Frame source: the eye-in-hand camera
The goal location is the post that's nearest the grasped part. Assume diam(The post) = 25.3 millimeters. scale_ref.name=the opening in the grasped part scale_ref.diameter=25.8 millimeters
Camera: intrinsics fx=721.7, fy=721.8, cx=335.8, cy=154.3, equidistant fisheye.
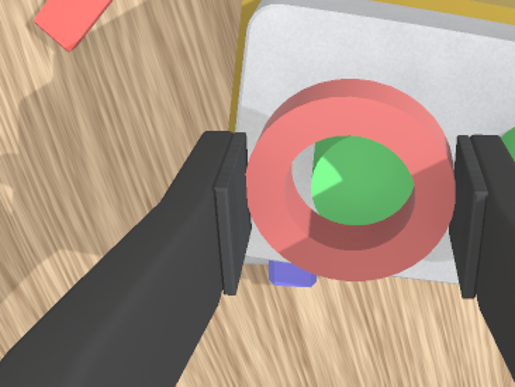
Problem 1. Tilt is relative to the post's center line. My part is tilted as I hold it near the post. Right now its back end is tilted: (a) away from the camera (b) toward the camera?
a
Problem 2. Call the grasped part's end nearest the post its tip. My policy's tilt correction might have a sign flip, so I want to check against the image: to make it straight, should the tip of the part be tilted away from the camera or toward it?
The tip should be tilted away from the camera.
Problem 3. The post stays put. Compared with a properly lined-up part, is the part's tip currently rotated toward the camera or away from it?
The tip is rotated 3° toward the camera.
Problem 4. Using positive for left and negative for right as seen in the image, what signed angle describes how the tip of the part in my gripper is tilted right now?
-6°
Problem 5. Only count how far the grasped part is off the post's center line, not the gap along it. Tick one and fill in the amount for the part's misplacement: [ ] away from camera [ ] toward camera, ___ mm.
Toward camera, 5.1 mm
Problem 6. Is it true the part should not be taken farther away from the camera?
No
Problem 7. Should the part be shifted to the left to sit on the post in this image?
No
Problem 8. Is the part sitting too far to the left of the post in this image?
Yes
